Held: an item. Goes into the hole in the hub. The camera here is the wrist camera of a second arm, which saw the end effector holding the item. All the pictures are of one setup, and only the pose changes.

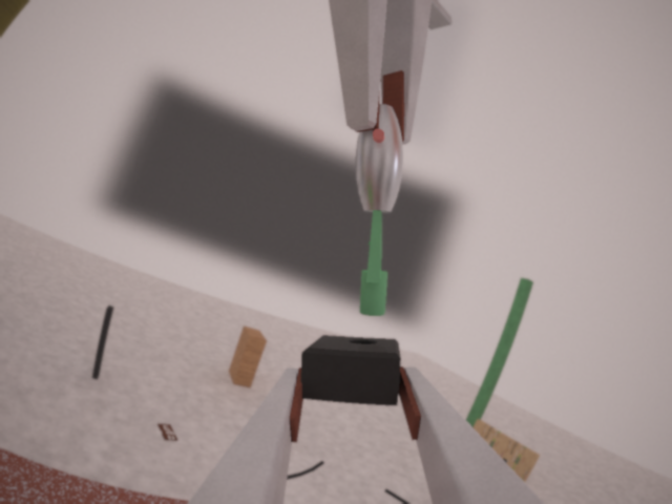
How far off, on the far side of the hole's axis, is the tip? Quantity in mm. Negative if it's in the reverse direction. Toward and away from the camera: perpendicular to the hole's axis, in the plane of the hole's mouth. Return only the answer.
-2.6
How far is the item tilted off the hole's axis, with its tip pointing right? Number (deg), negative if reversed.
-1
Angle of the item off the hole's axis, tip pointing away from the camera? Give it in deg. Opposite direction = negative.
6
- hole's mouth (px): (363, 341)
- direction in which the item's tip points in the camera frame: [-0.05, 1.00, 0.03]

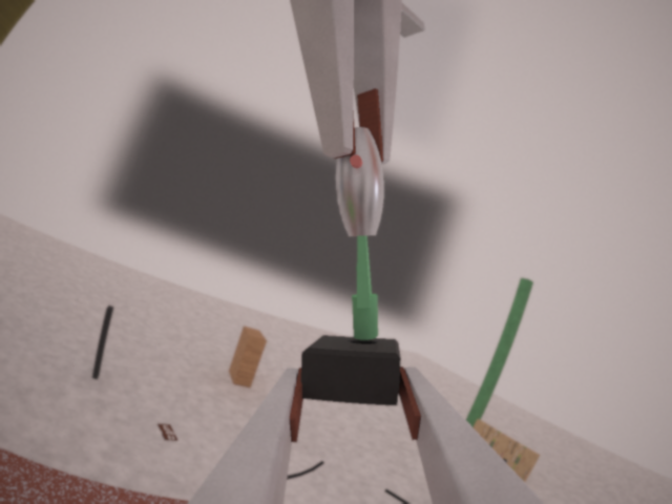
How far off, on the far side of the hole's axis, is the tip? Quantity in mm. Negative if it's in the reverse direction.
-1.2
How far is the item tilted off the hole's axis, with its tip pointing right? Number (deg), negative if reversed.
4
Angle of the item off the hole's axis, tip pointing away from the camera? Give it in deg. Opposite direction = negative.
6
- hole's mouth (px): (363, 341)
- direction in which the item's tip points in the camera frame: [0.04, 1.00, 0.02]

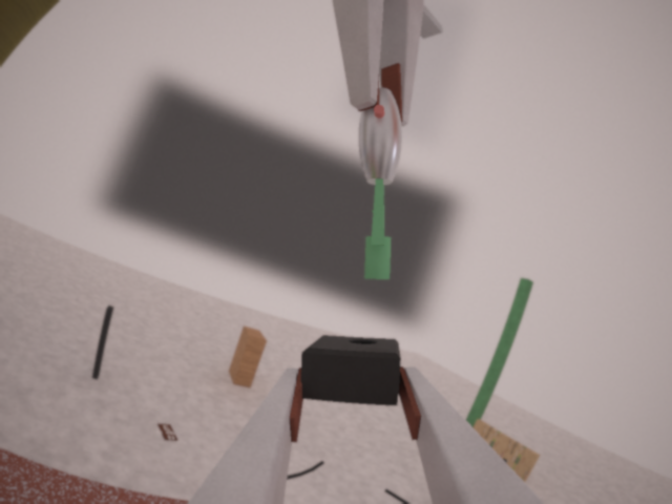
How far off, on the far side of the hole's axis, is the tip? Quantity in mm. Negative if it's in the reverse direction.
-0.5
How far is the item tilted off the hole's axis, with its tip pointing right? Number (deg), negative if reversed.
0
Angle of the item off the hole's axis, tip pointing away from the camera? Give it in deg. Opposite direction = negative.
0
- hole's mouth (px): (363, 341)
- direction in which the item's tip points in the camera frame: [-0.04, 1.00, -0.08]

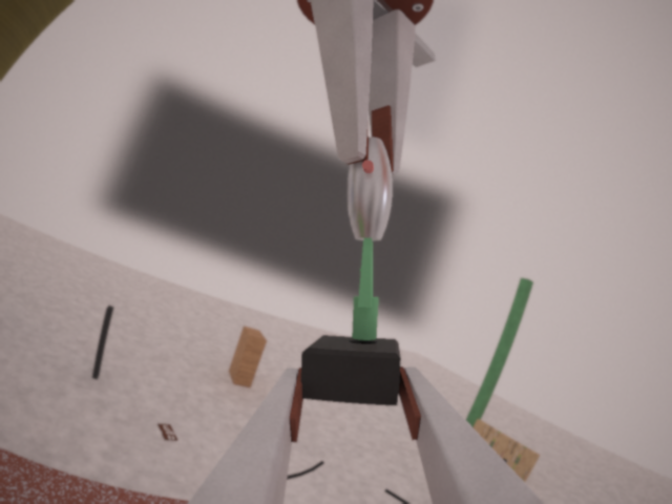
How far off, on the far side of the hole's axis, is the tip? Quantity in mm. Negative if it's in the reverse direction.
-0.2
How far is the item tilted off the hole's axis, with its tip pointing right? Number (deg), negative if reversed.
0
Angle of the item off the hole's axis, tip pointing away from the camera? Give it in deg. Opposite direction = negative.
0
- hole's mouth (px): (363, 341)
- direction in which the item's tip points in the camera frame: [-0.04, 1.00, -0.08]

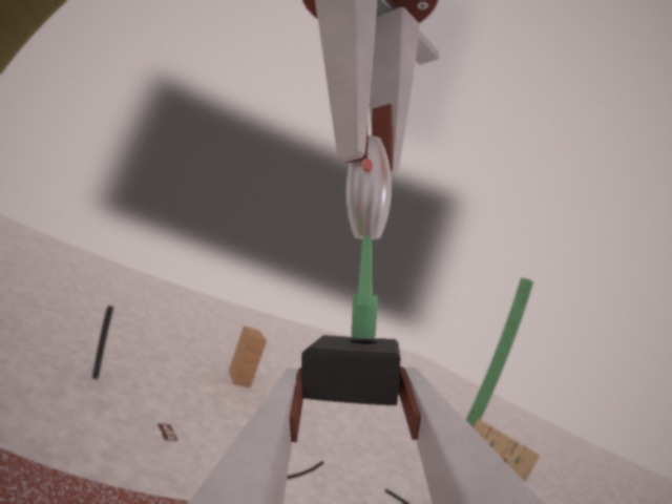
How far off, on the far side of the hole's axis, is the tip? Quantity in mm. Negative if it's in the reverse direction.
0.0
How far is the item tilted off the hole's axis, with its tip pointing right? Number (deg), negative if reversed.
0
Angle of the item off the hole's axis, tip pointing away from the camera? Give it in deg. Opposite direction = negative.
0
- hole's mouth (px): (363, 341)
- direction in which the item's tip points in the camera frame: [-0.04, 1.00, -0.08]

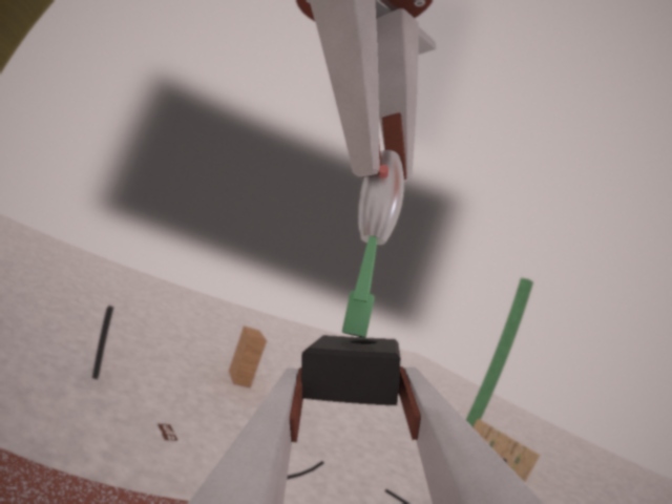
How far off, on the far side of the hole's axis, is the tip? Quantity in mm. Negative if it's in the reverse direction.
-3.7
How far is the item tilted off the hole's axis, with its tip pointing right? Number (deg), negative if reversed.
-9
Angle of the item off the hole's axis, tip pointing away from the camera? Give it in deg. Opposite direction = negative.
-13
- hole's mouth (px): (363, 341)
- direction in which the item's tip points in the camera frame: [-0.21, 0.94, -0.28]

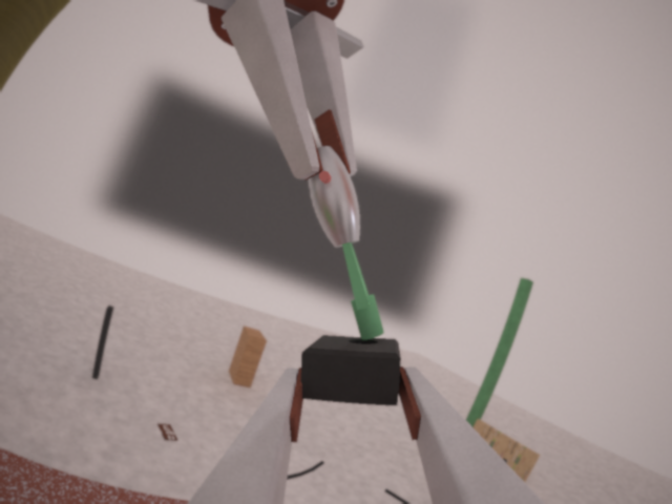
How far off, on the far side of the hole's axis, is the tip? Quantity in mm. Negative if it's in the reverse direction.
4.1
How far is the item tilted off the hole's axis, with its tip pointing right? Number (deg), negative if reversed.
18
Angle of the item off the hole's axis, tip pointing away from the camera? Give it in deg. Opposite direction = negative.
2
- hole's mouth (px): (363, 341)
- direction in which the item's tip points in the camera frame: [0.27, 0.96, -0.07]

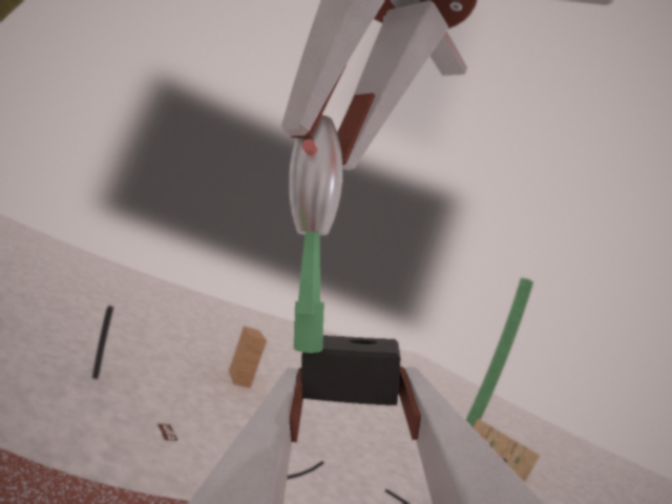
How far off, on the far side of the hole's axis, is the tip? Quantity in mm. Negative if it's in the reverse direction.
-18.2
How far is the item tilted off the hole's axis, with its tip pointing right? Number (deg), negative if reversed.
0
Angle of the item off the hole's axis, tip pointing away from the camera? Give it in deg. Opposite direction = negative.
0
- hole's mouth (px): (363, 341)
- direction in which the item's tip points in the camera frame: [-0.04, 1.00, -0.08]
